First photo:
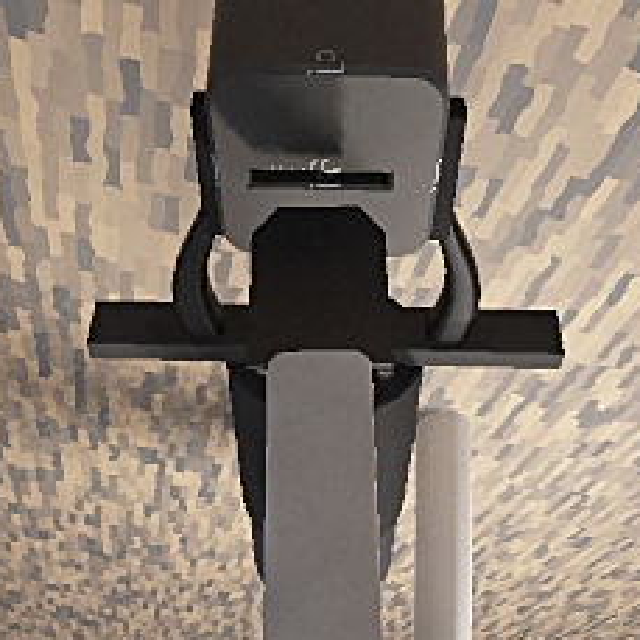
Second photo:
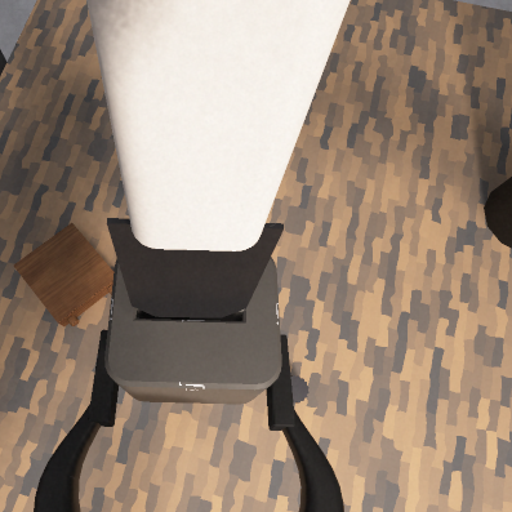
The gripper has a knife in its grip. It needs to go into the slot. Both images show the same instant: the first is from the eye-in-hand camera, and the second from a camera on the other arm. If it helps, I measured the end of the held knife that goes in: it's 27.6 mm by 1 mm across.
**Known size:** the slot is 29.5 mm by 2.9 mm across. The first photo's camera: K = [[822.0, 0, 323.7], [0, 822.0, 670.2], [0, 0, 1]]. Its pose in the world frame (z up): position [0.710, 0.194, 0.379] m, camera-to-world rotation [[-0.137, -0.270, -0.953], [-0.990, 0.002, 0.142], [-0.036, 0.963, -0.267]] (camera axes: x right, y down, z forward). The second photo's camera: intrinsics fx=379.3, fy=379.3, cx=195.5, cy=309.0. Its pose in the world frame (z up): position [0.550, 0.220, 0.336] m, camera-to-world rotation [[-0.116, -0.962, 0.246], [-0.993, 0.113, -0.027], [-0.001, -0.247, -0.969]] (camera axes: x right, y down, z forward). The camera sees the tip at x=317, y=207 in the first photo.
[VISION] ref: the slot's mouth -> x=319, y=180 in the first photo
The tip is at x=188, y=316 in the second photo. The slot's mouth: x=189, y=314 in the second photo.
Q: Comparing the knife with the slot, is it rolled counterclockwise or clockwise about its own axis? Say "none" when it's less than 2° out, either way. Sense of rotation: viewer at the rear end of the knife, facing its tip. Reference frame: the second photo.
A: none

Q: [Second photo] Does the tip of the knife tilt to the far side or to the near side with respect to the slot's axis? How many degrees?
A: near side, 1°

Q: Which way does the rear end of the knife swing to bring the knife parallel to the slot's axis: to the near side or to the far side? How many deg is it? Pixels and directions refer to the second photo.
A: near side, 1°

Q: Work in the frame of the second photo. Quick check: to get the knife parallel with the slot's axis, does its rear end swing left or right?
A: left

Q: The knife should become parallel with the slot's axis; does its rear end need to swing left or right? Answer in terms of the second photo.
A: left

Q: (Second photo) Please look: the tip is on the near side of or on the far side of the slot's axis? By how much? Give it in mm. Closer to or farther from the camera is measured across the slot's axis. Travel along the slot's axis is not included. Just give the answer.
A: near side, 2.4 mm
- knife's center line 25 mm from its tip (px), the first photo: x=318, y=297
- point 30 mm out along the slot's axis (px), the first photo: x=315, y=289
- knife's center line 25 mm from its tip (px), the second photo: x=192, y=273
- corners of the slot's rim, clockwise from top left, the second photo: x=136, y=307, x=243, y=310, x=243, y=320, x=135, y=317
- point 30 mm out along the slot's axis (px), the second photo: x=189, y=264
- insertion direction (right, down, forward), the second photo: [-0.01, 0.35, 0.94]
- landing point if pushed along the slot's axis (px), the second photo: x=188, y=322
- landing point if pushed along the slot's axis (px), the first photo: x=318, y=190

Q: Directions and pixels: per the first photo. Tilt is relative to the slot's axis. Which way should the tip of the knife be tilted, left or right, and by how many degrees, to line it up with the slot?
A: Right, 2 degrees

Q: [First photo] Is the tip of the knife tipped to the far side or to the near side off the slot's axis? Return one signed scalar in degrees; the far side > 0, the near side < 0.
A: +1

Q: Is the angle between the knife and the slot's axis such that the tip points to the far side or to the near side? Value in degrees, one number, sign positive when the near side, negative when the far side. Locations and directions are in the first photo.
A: -1
